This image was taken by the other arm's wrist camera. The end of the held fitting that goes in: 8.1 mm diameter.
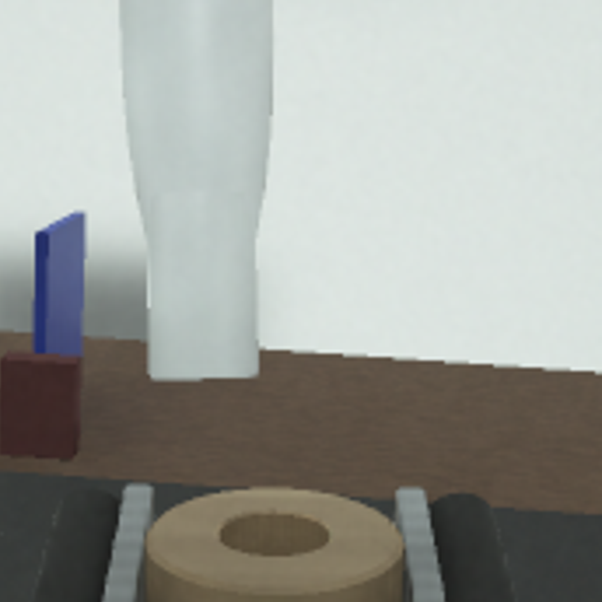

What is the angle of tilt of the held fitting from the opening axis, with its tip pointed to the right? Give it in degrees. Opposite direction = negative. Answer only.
1
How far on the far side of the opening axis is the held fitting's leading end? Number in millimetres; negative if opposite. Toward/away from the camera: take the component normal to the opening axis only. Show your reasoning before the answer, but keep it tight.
Tip at (204, 377), opening at (274, 532)
Gap along the axis ≈ 11.4 mm
Pushed straight in, it lands at (204, 524)
Its miss has a component of 7.7 px further from the camera
Scale that way ≈ 5.21 px/mm
Offset = 7.7 / 5.21 = 1.5 mm
Answer: 1.5
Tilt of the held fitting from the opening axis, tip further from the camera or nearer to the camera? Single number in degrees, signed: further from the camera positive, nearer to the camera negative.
-13
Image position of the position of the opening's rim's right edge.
(330, 531)
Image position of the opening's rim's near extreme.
(276, 555)
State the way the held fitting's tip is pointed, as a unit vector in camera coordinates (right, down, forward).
[0.02, 1.00, -0.07]
